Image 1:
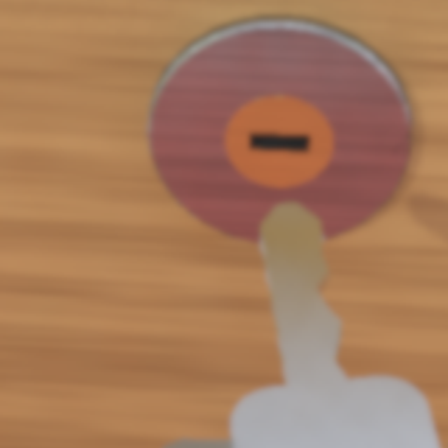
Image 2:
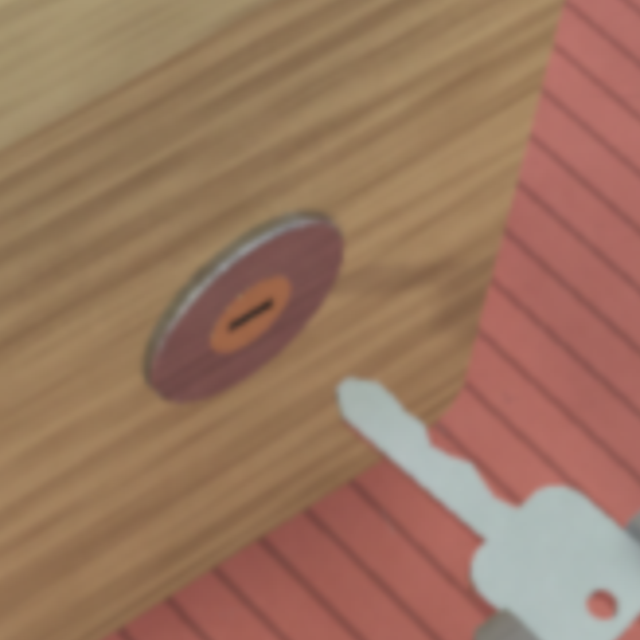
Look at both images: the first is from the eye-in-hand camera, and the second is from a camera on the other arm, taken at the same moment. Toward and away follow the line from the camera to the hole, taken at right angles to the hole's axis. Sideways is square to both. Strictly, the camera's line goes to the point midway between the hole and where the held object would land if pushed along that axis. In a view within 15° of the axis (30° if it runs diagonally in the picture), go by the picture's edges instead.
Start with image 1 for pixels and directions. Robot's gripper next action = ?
Swing the held part's back end 10° left and 5° toward the camera, pivoting on its tip. Turn it 3° clockwise, as seen from its back end. Shift the held part 1 mm left and 2 mm away from the camera. Then guide it straight in.
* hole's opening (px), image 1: (279, 142)
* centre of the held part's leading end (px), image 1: (286, 209)
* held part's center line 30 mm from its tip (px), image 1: (329, 424)
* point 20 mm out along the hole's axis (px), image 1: (271, 249)
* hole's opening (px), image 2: (250, 314)
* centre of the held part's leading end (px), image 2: (341, 386)
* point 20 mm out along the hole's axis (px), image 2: (353, 426)
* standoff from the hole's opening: 16 mm
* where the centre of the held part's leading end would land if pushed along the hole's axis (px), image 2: (261, 299)
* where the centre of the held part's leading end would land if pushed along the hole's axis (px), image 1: (292, 128)
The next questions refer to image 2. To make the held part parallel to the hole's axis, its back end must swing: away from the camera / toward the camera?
toward
